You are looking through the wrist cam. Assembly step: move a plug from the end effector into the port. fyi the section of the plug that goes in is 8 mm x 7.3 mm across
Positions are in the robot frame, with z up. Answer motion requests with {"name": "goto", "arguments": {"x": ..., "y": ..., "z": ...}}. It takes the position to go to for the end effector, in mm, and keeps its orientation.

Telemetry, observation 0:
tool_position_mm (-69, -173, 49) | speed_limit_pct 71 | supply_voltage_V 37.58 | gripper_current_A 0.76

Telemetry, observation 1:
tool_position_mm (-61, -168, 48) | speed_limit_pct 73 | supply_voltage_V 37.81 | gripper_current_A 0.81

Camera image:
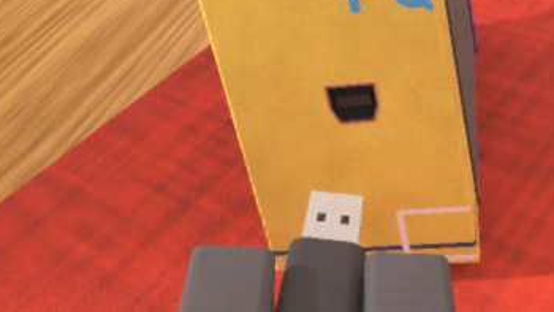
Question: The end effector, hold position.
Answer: {"name": "goto", "arguments": {"x": -61, "y": -168, "z": 48}}

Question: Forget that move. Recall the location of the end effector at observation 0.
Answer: (-69, -173, 49)
